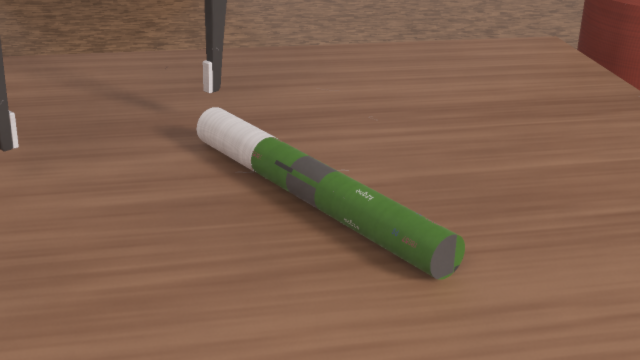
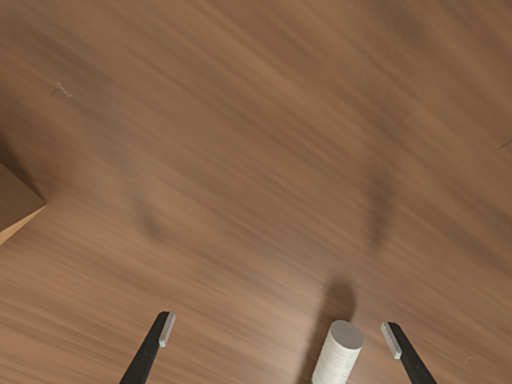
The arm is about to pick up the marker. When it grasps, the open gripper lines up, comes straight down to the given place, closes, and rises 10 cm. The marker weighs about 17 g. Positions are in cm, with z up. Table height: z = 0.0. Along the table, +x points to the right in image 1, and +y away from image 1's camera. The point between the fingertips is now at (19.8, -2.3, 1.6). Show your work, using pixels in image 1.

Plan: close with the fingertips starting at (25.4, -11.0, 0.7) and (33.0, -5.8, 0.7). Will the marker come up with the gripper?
Open fingertips: (237, 239) and (446, 179)
Their height above the table: 0.7 cm
Way in: clear.
The fingers overlap it by 0.9 cm from their tips.
Width at the pads: 1.5 cm
Once gripped, the pads press on it head-on.
Weight: about 17 g
Center of mass: (313, 181), 2.4 cm horizontally from the middle of where it's gripped
The pads can hold that.
Answer: Yes.
